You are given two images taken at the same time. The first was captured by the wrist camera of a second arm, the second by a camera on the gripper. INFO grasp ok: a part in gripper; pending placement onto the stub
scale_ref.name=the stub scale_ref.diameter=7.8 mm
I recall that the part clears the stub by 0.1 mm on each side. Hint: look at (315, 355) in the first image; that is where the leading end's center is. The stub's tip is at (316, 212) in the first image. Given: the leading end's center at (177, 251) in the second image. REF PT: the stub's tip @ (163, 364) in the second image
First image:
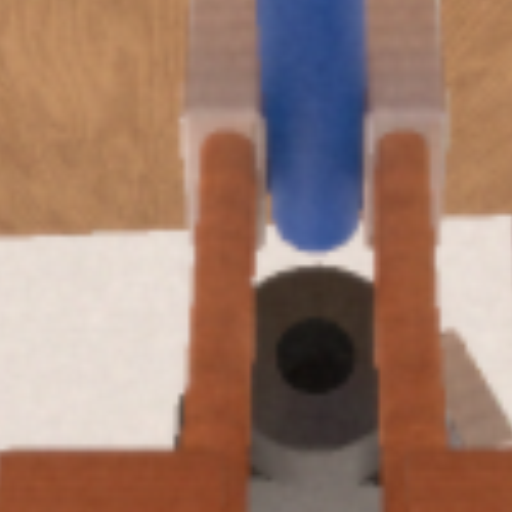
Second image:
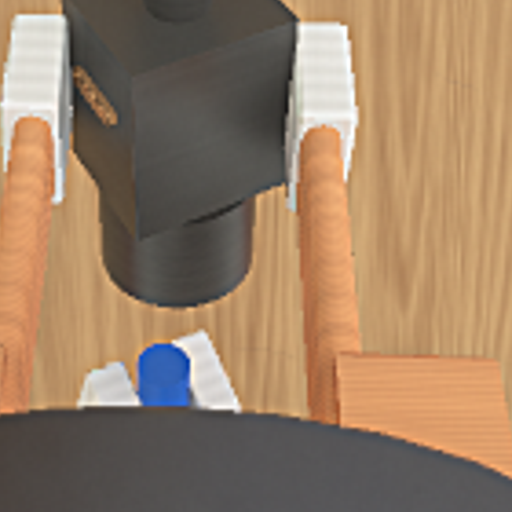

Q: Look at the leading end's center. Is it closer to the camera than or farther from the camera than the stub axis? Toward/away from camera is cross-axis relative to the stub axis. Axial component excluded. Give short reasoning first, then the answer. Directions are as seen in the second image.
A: The second image: leading end at (177, 251), stub at (163, 364)
The first image: leading end at (315, 355), stub at (316, 212)
Let g be the gap along the axis, d the offset away from the second image's camera, and s the offset to the right in the second image
s ≈ 1.4 mm
In the second image it looks 14.5 mm out along the axis: 0.58 g + 0.82 d - 0.01 s = 14.5
In the first image it looks 14.2 mm out along the axis: 0.44 g - 0.81 d + 0.38 s = 14.2
Solving: g = 27.6 mm, d = -1.9 mm
Answer: Closer
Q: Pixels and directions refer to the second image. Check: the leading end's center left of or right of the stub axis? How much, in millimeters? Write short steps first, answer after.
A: Leading end at (177, 251), stub at (163, 364)
Gap along the axis ≈ 27.9 mm
Pushed straight on, it lands at (173, 375)
Its miss has a component of 9.6 px right
Scale that way ≈ 6.89 px/mm
Offset = 9.6 / 6.89 = 1.4 mm
Answer: 1.4 mm right
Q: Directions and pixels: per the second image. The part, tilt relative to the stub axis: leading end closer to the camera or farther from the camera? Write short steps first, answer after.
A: If it were straight, the part would be seen about 40° from end-on
It's seen about 42° from end-on
Its rear end leans 42 - 40 = 2° farther from the camera, so its leading end points closer to the camera
Answer: Closer
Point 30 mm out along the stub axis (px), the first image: (319, 342)
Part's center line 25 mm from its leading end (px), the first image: (318, 427)
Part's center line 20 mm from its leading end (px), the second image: (177, 137)
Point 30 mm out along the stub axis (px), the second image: (167, 229)
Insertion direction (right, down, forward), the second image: [-0.03, 0.70, 0.71]
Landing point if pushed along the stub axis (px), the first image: (311, 236)
